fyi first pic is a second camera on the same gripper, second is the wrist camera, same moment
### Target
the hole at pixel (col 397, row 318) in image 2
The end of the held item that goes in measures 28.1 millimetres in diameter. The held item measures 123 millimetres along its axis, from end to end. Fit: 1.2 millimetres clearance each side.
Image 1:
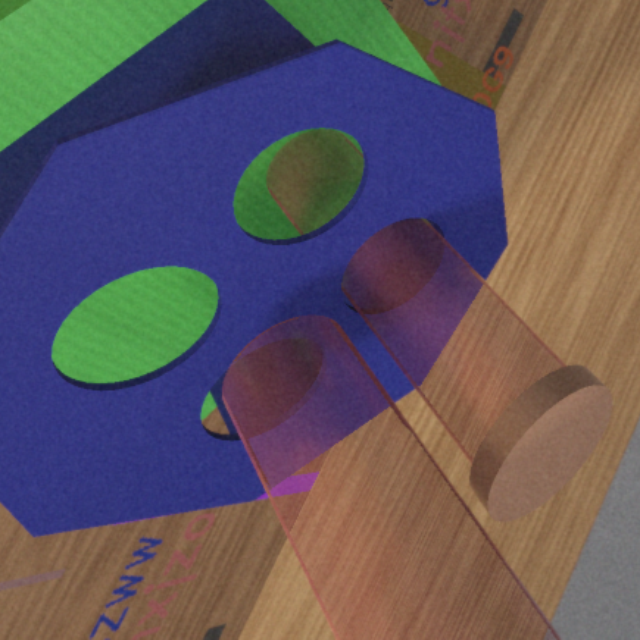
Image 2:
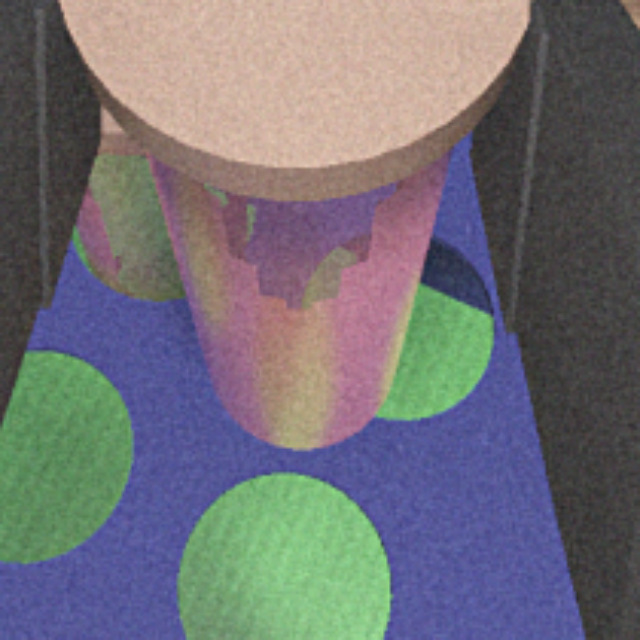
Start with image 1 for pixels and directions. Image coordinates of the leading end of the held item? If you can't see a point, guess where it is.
(285, 364)

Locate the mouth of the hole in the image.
(267, 389)

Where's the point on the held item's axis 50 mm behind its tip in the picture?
(385, 533)

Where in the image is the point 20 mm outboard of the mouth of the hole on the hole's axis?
(299, 447)

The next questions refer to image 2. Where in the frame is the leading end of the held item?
(301, 349)

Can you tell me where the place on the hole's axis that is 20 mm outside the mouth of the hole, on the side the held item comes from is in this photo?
(410, 278)

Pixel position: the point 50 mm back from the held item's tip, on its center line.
(300, 248)

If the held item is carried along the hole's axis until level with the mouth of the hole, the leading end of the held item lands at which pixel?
(299, 367)

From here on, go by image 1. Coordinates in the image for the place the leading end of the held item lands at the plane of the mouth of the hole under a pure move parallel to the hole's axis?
(269, 337)

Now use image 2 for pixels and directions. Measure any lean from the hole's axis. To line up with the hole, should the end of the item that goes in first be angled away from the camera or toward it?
toward

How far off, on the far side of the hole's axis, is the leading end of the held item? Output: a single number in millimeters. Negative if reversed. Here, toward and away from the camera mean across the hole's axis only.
-11.0

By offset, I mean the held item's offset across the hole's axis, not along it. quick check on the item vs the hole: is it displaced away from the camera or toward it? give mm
toward the camera, 11.0 mm

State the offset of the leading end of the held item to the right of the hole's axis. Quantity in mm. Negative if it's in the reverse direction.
-13.2

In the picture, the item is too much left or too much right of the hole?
Too much left

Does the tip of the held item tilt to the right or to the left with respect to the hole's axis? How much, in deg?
Right, 1.3 degrees

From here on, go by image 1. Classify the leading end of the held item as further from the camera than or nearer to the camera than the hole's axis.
Nearer
